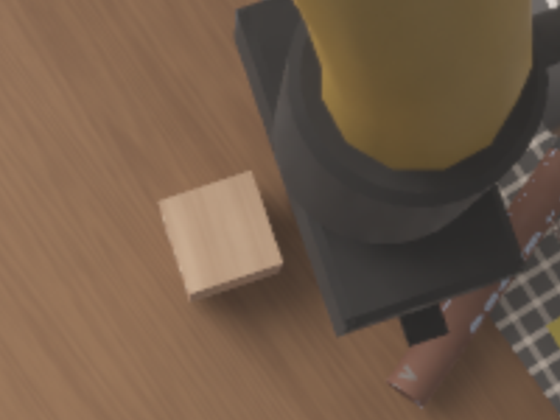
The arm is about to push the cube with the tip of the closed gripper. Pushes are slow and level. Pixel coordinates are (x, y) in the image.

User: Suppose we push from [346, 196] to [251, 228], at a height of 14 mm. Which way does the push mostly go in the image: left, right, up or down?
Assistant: left

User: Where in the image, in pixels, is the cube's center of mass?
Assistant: [219, 238]

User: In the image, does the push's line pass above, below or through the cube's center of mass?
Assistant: Through it

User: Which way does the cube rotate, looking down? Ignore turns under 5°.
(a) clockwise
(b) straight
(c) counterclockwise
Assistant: b
